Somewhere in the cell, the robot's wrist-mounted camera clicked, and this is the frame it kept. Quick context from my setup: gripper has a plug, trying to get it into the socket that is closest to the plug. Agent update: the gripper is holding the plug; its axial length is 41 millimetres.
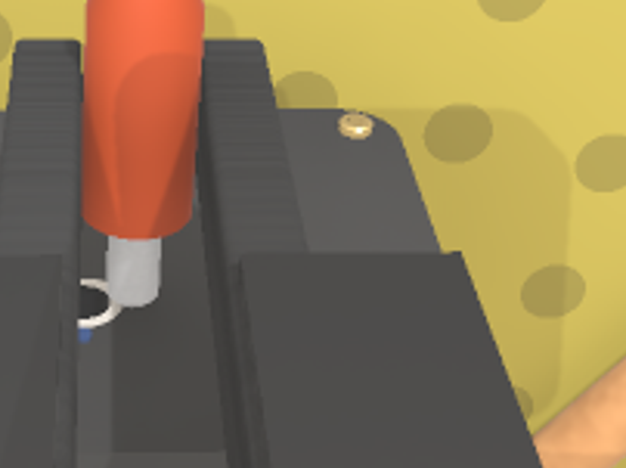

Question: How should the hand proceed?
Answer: Shift the plug 5 mm left and 1 mm closer to the camera. Then guide it straight in.
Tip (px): (132, 296)
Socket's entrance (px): (82, 302)
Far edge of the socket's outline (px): (83, 285)
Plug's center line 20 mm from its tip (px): (139, 131)
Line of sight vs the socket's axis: 53 degrees
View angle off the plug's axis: 54 degrees
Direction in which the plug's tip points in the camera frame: [-0.05, 0.90, 0.43]
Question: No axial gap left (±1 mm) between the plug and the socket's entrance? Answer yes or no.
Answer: Yes
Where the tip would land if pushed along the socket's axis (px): (132, 298)
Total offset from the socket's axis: 5 mm
